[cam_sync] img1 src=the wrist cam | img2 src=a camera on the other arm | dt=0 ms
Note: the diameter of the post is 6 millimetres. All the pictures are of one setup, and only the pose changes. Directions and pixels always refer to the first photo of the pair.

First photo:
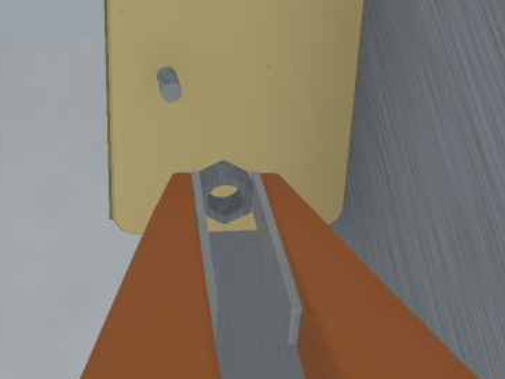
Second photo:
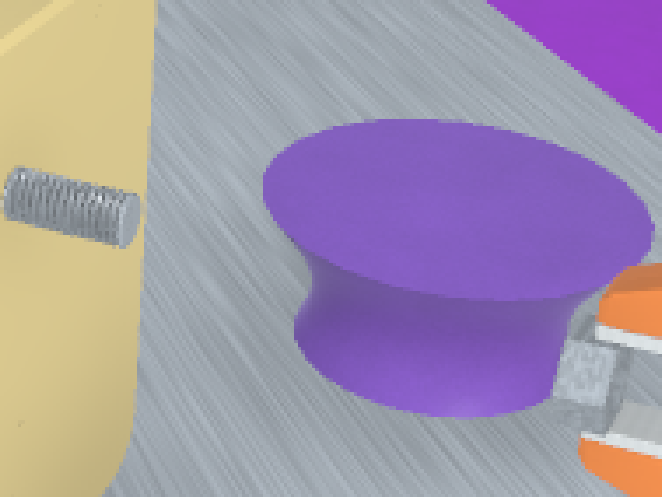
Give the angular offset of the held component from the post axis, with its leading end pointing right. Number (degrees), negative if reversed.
+5
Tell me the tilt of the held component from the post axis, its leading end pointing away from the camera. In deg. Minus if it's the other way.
-4
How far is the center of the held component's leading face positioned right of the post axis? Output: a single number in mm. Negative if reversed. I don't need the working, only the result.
+4.5
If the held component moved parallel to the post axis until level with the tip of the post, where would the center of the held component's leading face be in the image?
(188, 90)

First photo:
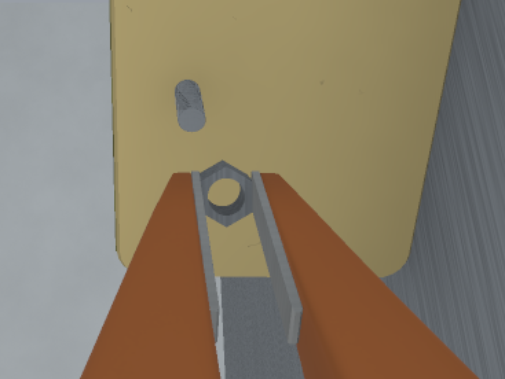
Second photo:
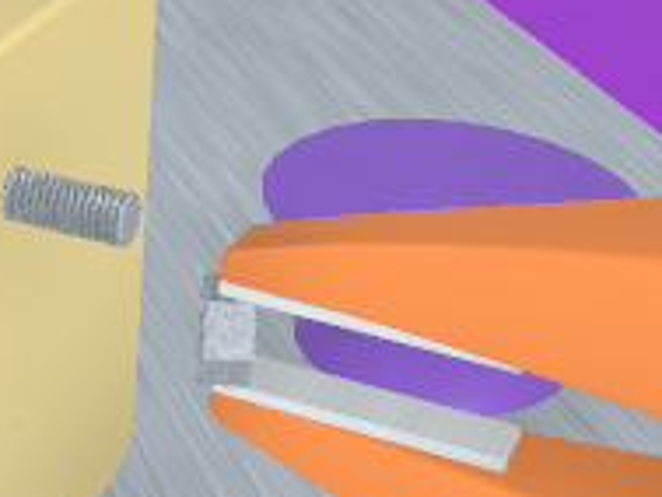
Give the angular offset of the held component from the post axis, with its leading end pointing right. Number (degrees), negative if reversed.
-4
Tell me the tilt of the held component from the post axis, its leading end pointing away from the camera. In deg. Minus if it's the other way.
+20
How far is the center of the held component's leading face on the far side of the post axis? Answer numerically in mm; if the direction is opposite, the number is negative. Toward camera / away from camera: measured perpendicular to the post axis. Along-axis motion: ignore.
+9.1
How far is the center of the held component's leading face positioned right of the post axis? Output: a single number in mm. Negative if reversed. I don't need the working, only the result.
+3.5
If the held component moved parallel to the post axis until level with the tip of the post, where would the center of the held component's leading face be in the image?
(215, 154)
